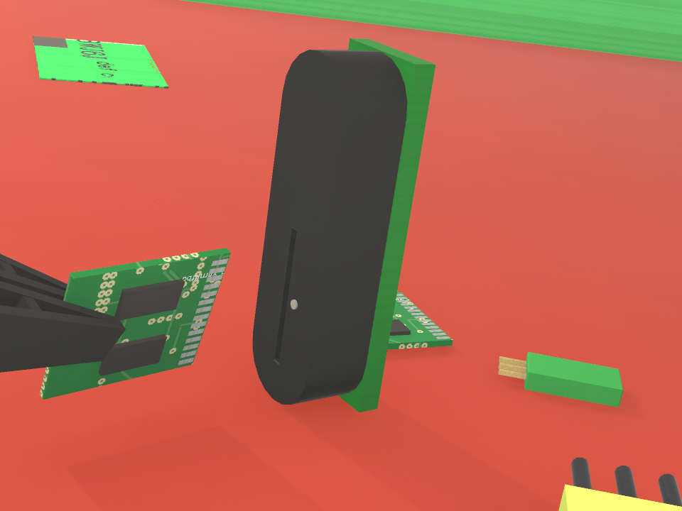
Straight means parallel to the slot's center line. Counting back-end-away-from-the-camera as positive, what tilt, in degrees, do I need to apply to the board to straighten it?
6 degrees

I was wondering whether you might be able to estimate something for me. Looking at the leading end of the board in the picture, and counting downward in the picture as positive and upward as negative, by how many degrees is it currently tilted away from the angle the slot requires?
-3°

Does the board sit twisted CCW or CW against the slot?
It sits twisted 17° CW.

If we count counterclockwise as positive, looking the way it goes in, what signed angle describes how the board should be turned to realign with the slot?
17°

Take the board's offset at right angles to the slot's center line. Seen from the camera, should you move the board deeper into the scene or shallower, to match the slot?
Shallower

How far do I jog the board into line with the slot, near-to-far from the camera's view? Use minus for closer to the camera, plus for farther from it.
-1 mm
